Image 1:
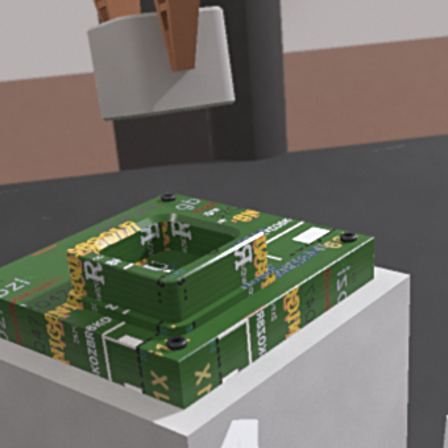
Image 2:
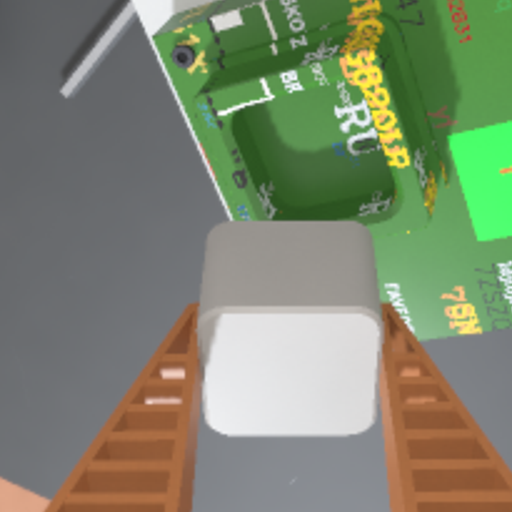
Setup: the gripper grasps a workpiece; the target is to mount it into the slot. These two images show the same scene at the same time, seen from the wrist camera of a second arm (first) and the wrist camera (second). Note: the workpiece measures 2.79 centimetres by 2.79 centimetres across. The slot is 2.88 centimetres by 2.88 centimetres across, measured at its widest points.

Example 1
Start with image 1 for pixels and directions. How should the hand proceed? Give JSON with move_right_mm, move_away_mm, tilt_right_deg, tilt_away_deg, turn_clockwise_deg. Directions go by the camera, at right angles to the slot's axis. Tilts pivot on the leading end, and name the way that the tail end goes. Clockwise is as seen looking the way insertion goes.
{"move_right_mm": -4.1, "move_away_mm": -5.4, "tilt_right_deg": 3, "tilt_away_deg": -14, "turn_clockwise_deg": -21}

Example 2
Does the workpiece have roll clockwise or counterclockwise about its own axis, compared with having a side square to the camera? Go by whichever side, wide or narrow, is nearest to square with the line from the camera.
counterclockwise
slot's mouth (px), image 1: [166, 240]
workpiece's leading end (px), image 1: [167, 112]
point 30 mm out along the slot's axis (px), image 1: [153, 128]
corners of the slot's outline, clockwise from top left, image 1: [89, 248], [163, 213], [242, 231], [169, 270]
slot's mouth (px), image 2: [311, 163]
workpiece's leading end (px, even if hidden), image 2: [290, 283]
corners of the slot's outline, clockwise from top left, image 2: [220, 115], [357, 79], [402, 210], [272, 236]
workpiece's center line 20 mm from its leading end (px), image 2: [290, 365]
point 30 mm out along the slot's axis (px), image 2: [275, 245]
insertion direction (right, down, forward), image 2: [0.23, -0.58, 0.78]
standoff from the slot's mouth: 32.2 mm
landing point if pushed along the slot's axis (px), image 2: [326, 191]
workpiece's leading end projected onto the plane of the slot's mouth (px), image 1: [180, 231]
